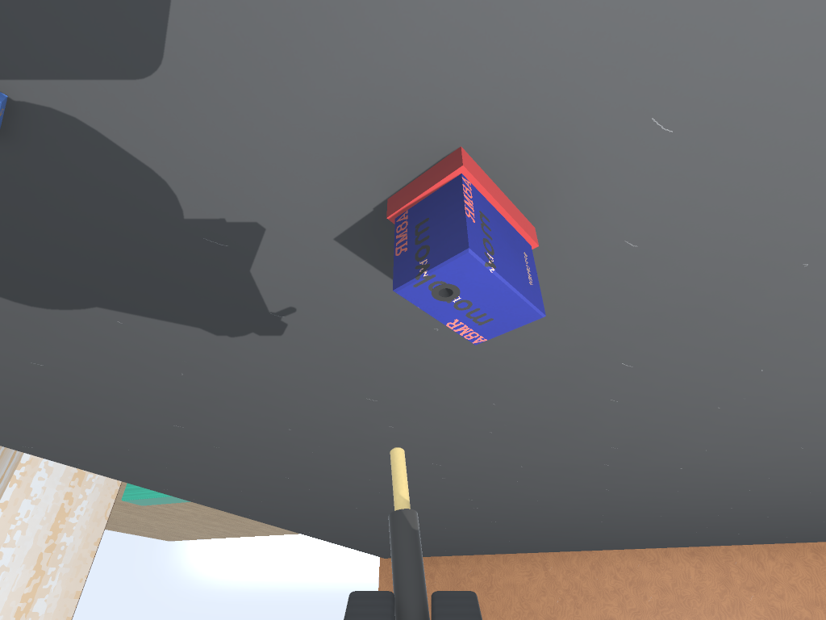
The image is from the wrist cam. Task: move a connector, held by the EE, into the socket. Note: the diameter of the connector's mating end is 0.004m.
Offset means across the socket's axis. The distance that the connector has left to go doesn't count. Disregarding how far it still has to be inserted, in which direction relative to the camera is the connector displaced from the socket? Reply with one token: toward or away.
away
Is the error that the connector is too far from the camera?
Yes
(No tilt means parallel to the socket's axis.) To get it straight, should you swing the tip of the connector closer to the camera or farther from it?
closer
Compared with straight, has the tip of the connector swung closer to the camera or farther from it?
farther
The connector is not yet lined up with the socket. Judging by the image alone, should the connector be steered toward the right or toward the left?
Toward the right
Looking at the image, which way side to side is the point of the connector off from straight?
Left
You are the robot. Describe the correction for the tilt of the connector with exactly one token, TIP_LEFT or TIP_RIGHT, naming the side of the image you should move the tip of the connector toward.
TIP_RIGHT
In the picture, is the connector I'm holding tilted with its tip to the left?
Yes
